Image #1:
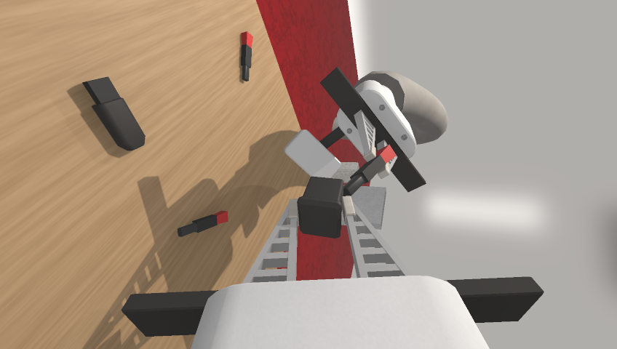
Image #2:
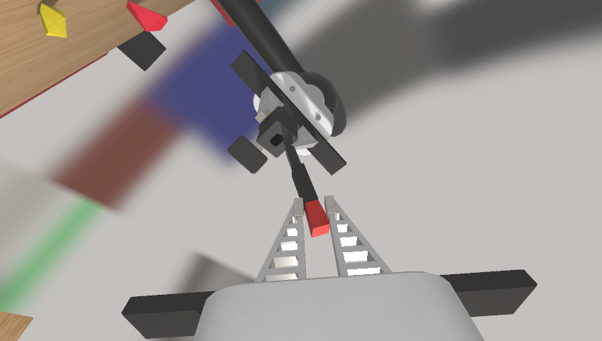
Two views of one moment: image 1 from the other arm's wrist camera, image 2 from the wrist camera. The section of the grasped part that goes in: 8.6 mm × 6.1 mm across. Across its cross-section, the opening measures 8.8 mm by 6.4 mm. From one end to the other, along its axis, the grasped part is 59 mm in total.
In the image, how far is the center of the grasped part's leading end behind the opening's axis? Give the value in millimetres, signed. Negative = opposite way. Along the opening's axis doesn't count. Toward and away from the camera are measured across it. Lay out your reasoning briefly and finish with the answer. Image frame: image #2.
Tip at [289, 149], opening at [276, 140]
Gap along the axis ≈ 3.4 mm
Pushed straight in, it lands at [289, 147]
Its miss has a component of 5.6 px away from the viewer
Scale that way ≈ 1.33 px/mm
Offset = 5.6 / 1.33 = 4.2 mm
Final answer: 4.2

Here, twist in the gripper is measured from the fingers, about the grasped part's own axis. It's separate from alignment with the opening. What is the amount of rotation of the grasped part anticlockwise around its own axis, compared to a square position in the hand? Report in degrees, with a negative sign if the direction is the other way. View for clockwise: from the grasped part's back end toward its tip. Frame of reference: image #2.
-4

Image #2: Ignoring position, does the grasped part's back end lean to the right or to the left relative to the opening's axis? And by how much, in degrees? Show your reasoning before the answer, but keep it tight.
Tip at [289, 149]
50 mm back along its center line: [315, 216]
If it were straight, that would be at [286, 201]
The difference has a component of 32.5 px to the right
At about 1.95 px/mm, that's 32.5 / 1.95 = 16.7 mm
Its back end leans asin(16.7 / 50) = 20° that way, so its tip points to the left
Final answer: 20° right

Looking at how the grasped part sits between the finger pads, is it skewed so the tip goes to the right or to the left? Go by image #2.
left

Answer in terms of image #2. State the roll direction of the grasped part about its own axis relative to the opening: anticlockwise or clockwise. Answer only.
anticlockwise

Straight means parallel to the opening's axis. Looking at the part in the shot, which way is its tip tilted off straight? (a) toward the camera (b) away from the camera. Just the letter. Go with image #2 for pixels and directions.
a

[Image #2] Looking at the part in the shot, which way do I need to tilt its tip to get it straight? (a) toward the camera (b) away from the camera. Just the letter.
b

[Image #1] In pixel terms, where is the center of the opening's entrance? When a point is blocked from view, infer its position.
[326, 192]

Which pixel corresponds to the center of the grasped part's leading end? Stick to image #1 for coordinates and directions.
[344, 193]

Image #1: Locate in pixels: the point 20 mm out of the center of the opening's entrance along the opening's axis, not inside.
[332, 173]

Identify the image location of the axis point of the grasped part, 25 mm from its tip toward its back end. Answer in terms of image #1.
[364, 174]

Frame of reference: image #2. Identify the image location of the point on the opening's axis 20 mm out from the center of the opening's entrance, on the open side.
[274, 155]

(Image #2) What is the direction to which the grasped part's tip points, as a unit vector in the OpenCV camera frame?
[-0.30, -0.76, 0.57]

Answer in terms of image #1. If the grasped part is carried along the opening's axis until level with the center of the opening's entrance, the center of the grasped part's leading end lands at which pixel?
[343, 197]

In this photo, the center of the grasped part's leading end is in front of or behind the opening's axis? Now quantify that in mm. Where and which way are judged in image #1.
0.6 mm behind
